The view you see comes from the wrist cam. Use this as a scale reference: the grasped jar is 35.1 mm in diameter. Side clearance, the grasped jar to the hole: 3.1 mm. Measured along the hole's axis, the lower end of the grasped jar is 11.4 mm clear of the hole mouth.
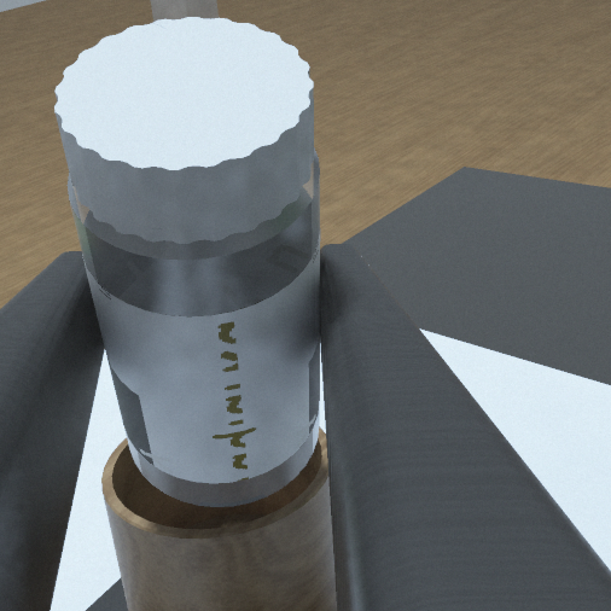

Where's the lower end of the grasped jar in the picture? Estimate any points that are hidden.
[224, 430]

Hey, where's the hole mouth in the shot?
[217, 460]

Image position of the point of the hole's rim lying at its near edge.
[226, 526]

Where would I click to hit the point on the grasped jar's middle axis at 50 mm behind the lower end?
[201, 232]

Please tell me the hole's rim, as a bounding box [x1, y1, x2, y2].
[112, 404, 321, 528]

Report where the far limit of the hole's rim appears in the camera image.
[209, 406]

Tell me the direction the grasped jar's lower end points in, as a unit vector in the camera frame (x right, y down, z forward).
[0.03, 0.67, 0.74]

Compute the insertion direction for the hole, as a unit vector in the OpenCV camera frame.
[0.10, 0.88, 0.46]

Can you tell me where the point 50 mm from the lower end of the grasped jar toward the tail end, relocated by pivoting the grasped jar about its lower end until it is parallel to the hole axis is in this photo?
[187, 173]

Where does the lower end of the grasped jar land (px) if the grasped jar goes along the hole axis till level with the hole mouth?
[231, 480]

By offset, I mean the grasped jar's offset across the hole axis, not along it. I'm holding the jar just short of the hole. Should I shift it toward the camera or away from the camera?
I should shift it away from the camera.

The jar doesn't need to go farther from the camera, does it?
Yes, it does.

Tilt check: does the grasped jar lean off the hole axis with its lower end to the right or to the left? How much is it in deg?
left, 1°

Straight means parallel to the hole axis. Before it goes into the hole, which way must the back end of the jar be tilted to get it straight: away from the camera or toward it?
The back end must be tilted 21° away from the camera.

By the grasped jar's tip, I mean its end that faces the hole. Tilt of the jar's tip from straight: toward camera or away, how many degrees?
Away, 21°

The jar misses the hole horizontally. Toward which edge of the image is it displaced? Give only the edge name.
right

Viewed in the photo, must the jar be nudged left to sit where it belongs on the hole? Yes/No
Yes
